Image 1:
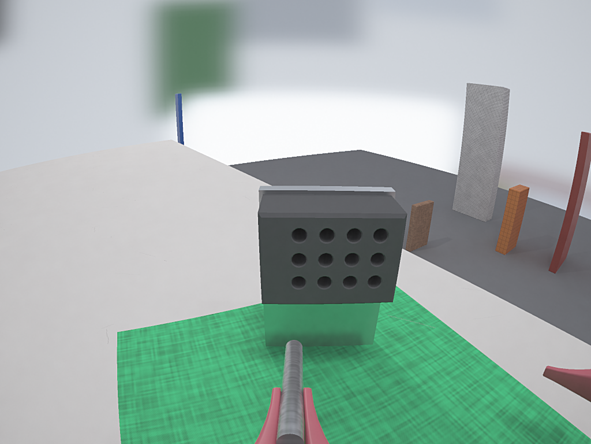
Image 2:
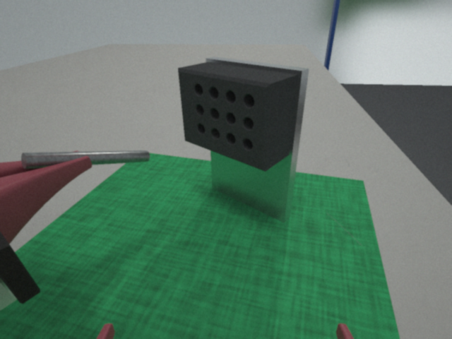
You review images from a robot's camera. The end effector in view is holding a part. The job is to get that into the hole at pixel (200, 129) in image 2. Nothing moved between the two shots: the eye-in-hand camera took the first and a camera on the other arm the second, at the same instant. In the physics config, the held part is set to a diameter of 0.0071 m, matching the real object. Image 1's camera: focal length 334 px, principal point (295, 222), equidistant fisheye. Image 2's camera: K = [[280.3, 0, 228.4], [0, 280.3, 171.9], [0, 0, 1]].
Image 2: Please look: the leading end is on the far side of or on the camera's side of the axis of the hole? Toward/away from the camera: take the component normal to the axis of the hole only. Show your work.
Image 2: leading end at (146, 156), hole at (200, 129)
Image 1: leading end at (294, 347), hole at (298, 282)
Let g be the gap along the axis, d the offset away from image 2's camera, and s the offset downward in image 2
s ≈ 2.5 mm
In image 2 it looks 36.9 mm out along the axis: 0.77 g + 0.64 d - 0.01 s = 36.9
In image 1 it looks -2.7 mm across the axis (right is positive): -0.89 d + 0.46 s = -2.7
Solving: g = 44.4 mm, d = 4.3 mm
Answer: far side
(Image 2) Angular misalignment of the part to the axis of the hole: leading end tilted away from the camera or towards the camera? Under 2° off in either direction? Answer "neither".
away
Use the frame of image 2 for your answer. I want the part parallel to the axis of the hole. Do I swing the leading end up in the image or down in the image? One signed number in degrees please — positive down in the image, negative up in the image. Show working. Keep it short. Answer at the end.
Leading end at (146, 156)
50 mm back along its center line: (55, 159)
If it were straight, that would be at (61, 192)
The difference has a component of 32.2 px up in the image
At about 2.13 px/mm, that's 32.2 / 2.13 = 15.1 mm
Its tail end leans asin(15.1 / 50) = 18° that way, so its leading end points down in the image
Answer: -18
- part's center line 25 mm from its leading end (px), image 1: (292, 375)
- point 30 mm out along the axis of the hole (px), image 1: (299, 318)
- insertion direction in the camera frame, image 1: [-0.01, -0.38, 0.93]
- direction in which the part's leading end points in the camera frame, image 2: [0.63, -0.08, 0.78]
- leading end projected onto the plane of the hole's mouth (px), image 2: (198, 133)
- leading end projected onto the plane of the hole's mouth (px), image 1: (293, 289)
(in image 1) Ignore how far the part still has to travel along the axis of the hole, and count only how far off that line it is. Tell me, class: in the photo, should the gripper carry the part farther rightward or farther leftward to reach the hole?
It should carry it farther rightward.
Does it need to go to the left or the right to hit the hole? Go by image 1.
right
